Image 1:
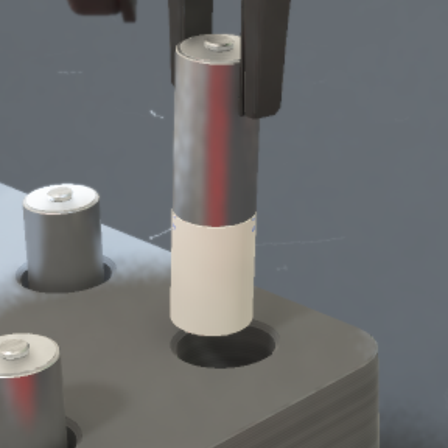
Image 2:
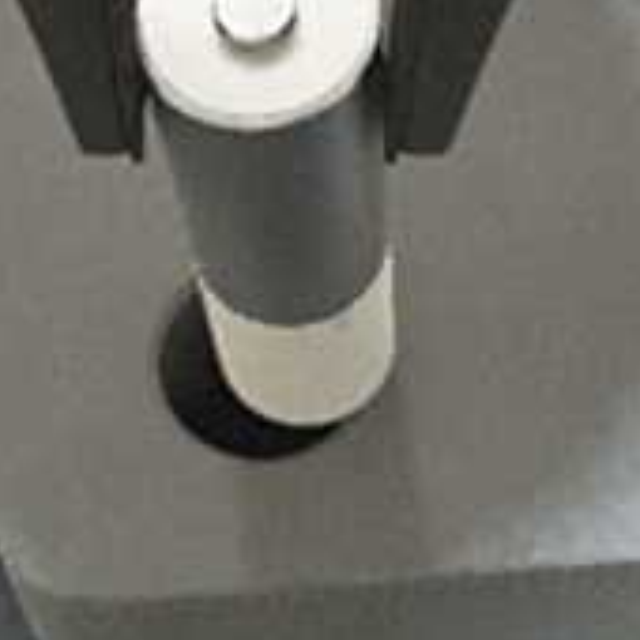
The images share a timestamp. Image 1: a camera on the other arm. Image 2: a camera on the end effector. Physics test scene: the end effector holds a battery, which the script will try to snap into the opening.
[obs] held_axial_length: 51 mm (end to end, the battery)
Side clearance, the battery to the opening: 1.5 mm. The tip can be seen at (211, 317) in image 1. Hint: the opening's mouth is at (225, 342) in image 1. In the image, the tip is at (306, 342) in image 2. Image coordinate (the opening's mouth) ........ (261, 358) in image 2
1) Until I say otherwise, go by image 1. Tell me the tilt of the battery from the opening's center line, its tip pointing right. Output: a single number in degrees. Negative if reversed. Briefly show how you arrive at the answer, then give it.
Tip at (211, 317)
50 mm back along its center line: (219, 47)
If it were straight, that would be at (199, 42)
The difference has a component of 19.6 px right
At about 6.07 px/mm, that's 19.6 / 6.07 = 3.2 mm
Its top leans asin(3.2 / 50) = 4° that way, so its tip points left
Final answer: -4

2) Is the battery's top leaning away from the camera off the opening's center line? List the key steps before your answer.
Tip at (211, 317)
50 mm back along its center line: (219, 47)
If it were straight, that would be at (199, 42)
The difference has a component of 4.4 px toward the camera
At about 1.8 px/mm, that's 4.4 / 1.8 = 2.4 mm
Its top leans asin(2.4 / 50) = 3° that way, so its tip points away from the camera
Final answer: No

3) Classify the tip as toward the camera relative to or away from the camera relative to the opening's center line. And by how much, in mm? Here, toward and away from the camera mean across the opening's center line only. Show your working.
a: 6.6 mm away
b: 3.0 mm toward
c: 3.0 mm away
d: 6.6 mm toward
Image 1: tip at (211, 317), opening at (225, 342)
Image 2: tip at (306, 342), opening at (261, 358)
Let g be the gap along the axis, d the offset away from image 1's camera, and s the offset to the right in image 1
s ≈ -2.2 mm
In image 1 it looks 4.3 mm out along the axis: 0.89 g + 0.45 d = 4.3
In image 2 it looks 3.7 mm across the axis (right is positive): 0.79 d - 0.61 s = 3.7
Solving: g = 3.3 mm, d = 3.0 mm
Final answer: c
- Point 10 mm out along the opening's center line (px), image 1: (223, 289)
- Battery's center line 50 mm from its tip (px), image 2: (256, 16)
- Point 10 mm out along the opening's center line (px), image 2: (260, 309)
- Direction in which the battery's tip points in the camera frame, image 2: [0.08, 0.47, 0.88]
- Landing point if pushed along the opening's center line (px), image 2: (305, 358)
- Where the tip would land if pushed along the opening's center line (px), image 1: (212, 334)

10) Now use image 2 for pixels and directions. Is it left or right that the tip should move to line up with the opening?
Left
